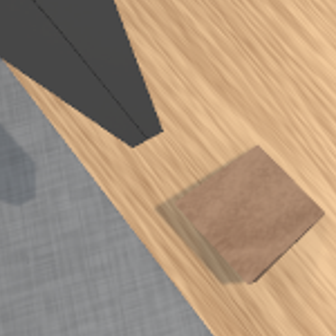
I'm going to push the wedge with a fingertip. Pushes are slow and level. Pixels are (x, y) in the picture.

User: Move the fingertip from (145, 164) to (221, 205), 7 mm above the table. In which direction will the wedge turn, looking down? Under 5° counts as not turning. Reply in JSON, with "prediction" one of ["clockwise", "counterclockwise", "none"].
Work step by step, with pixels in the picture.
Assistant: In the picture, it goes mostly right.
The center of mass is at (245, 219).
The push's line passes through the center of mass.
Pushing right, through the center of mass, slides it with almost no turn.
Answer: {"prediction": "none"}
